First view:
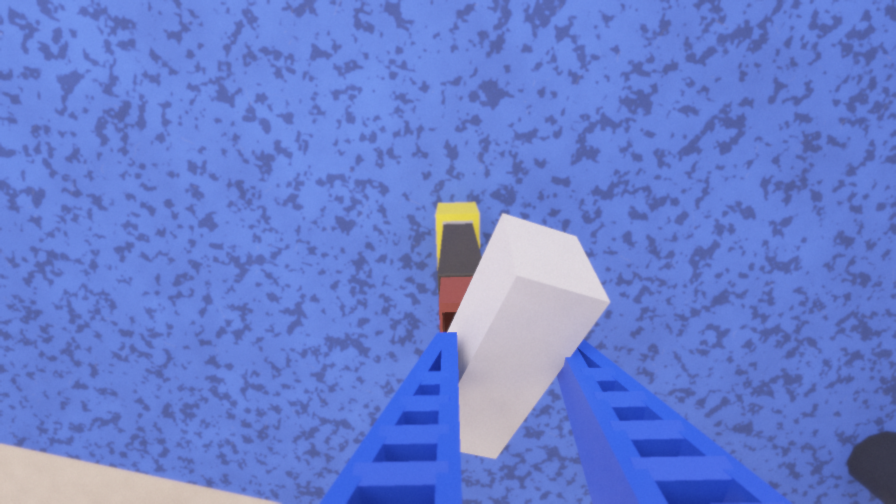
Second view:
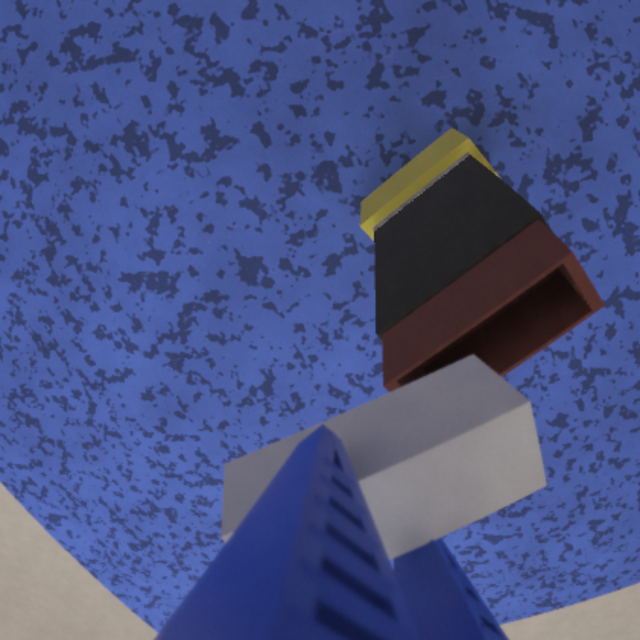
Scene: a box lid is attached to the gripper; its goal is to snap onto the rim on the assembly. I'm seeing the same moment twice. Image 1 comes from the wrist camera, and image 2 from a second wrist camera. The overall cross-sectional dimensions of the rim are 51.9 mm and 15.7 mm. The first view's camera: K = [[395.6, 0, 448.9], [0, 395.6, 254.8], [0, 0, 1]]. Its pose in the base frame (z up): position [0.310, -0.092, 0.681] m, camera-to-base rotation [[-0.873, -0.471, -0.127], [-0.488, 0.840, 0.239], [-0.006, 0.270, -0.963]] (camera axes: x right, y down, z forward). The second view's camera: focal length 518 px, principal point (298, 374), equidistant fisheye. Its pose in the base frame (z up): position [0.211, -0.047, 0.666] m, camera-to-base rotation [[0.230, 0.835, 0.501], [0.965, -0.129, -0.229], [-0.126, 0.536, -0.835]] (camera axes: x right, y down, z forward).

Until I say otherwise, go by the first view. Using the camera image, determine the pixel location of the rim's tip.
(465, 375)
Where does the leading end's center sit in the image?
(494, 310)
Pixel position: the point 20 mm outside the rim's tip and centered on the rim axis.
(467, 415)
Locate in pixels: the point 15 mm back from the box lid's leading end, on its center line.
(500, 352)
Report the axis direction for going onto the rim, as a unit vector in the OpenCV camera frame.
[0.01, -0.27, 0.96]
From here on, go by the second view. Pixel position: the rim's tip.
(494, 346)
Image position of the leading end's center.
(365, 446)
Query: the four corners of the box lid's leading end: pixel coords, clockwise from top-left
(224, 463), (472, 353), (493, 427), (264, 527)
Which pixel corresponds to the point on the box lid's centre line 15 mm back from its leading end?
(382, 485)
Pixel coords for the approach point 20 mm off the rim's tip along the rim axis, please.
(514, 398)
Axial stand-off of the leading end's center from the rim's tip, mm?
18 mm
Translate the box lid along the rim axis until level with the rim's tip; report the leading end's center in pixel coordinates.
(367, 397)
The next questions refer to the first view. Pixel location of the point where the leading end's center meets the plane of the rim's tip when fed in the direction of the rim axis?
(488, 287)
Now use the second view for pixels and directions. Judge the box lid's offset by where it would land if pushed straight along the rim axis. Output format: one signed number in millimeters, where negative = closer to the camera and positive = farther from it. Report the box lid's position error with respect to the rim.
8
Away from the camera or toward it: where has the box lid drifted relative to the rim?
Away from it
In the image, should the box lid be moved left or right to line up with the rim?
Right
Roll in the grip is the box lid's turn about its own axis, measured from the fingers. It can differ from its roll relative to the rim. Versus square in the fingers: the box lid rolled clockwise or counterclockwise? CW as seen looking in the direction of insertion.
clockwise
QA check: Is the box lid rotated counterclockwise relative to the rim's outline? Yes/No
No
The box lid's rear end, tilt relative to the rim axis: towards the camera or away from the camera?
towards
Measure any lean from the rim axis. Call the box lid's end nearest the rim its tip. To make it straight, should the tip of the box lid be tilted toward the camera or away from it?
The tip should be tilted 8° toward the camera.
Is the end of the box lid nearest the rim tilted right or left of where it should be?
left
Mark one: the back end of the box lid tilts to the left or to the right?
right
